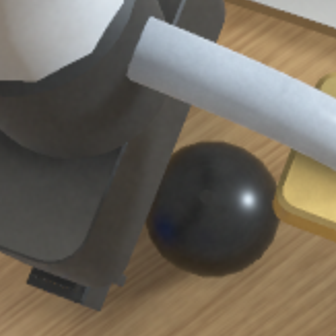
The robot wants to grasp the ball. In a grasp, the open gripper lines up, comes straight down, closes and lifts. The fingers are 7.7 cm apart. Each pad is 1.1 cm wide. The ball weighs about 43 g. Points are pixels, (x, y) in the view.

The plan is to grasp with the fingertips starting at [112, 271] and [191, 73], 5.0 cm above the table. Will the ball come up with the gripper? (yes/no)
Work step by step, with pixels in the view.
Way in: clear.
Between the pads: nothing. They close 0.4 cm short of it.
Answer: no
